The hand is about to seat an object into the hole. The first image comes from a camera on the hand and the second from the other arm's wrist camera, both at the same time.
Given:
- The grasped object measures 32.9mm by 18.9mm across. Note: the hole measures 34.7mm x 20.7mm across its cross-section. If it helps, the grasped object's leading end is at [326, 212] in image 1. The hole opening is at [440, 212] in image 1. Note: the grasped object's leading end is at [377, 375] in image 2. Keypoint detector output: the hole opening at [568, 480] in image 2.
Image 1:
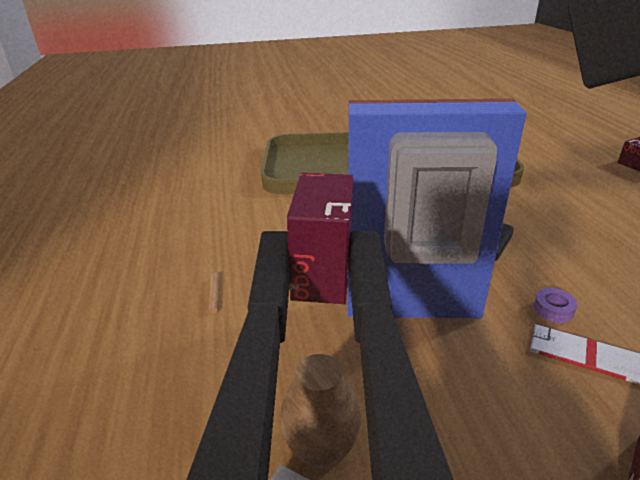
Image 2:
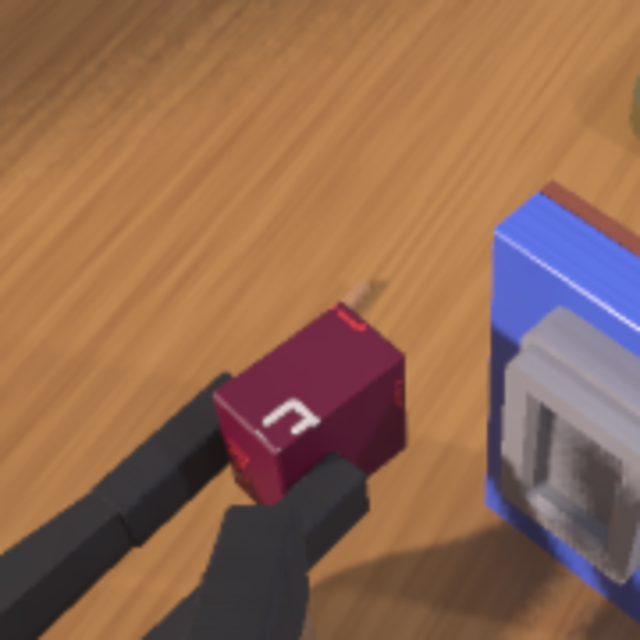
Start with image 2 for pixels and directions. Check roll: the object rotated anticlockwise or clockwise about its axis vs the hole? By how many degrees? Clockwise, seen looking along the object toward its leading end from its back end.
Clockwise, 1°

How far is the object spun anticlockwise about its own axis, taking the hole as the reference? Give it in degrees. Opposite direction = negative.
-1

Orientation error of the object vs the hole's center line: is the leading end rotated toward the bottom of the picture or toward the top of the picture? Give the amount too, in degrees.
Down, 3°

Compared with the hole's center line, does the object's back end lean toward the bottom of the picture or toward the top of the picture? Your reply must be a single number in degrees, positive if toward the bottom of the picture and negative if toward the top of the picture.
-3

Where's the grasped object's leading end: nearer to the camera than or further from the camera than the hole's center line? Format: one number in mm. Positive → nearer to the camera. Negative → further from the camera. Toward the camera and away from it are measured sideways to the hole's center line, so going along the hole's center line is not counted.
-13.5

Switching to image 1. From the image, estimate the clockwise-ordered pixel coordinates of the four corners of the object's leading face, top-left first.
[303, 173], [351, 175], [348, 249], [304, 246]

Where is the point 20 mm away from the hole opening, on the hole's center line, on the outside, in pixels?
[449, 239]

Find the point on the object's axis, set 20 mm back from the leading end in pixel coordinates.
[321, 241]

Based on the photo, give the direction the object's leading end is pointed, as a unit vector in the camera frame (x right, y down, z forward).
[0.10, -0.53, 0.84]

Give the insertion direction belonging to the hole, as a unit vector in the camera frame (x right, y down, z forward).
[0.05, -0.54, 0.84]

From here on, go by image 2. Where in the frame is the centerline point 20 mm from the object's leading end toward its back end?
[305, 430]

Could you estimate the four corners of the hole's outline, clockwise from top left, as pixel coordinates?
[534, 403], [616, 463], [599, 550], [526, 495]

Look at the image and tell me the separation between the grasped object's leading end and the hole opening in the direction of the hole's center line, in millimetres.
10.0 mm

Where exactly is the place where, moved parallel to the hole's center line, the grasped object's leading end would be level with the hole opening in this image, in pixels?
[409, 347]

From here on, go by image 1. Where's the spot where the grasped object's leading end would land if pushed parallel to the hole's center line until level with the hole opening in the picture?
[327, 200]

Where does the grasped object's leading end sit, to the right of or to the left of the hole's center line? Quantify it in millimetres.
Left, 43.0 mm

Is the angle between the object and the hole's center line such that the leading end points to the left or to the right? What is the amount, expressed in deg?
Right, 3°

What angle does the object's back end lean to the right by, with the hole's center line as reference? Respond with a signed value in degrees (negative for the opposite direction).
-3
